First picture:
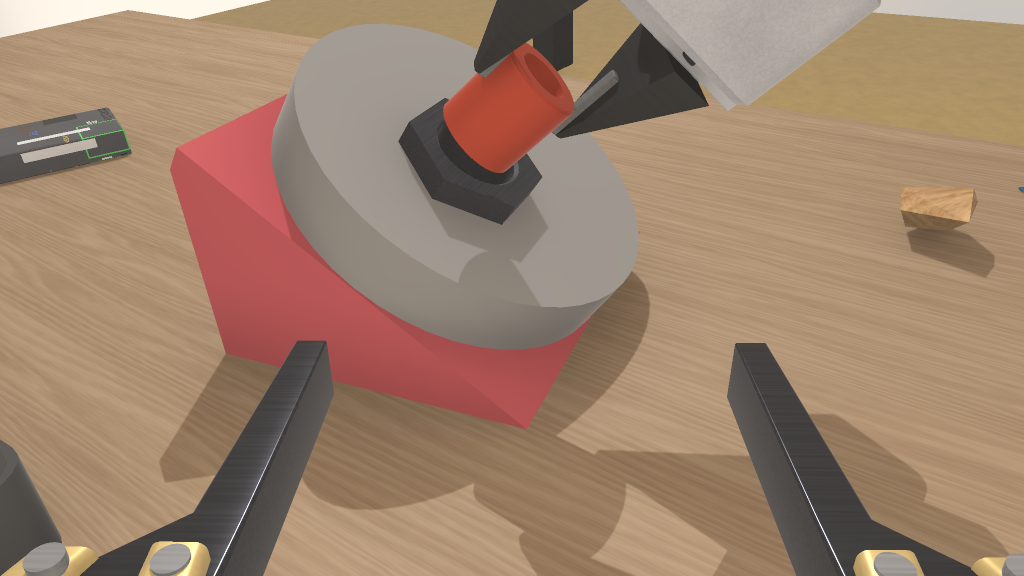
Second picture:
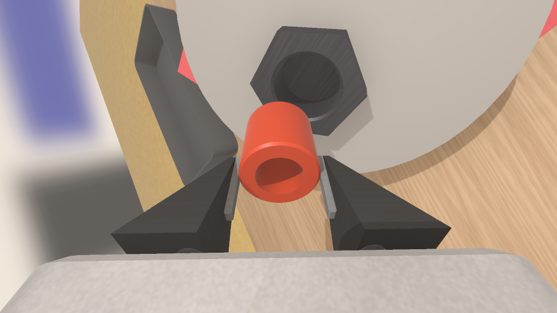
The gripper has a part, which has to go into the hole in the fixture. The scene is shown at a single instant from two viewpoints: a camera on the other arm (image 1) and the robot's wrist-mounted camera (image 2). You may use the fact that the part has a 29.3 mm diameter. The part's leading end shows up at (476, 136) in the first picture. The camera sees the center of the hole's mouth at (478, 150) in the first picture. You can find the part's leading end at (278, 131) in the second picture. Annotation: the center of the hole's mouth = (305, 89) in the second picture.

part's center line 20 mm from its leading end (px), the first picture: (520, 97)
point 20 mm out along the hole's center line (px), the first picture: (505, 108)
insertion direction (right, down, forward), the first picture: [-0.50, 0.60, 0.63]
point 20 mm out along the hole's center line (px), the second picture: (297, 110)
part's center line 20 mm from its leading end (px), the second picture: (279, 158)
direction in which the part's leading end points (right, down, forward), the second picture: [-0.01, -0.62, 0.79]
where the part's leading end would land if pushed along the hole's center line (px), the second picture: (286, 115)
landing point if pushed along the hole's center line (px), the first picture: (456, 167)
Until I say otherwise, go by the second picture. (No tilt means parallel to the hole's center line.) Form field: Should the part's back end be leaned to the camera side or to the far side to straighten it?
The back end should be leaned 7° to the far side.
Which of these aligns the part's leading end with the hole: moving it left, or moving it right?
right
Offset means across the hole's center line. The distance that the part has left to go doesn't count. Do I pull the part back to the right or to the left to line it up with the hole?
right
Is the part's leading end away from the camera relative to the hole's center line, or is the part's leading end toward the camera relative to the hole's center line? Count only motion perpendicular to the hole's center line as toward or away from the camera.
away
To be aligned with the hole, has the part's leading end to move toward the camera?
yes
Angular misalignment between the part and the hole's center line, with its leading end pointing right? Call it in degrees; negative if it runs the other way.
-14
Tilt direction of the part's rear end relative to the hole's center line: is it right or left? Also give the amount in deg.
right, 14 degrees
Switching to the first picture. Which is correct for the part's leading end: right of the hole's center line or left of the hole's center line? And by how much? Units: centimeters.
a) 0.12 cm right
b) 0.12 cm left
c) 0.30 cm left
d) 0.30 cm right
c
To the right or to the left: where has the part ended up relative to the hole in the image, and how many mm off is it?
To the left, 3.0 mm
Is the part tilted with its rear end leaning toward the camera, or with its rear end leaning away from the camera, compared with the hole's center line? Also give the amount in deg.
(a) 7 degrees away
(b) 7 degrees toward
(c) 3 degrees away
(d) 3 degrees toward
a
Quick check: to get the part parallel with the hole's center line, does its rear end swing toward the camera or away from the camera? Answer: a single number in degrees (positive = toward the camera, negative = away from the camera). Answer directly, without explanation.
+7
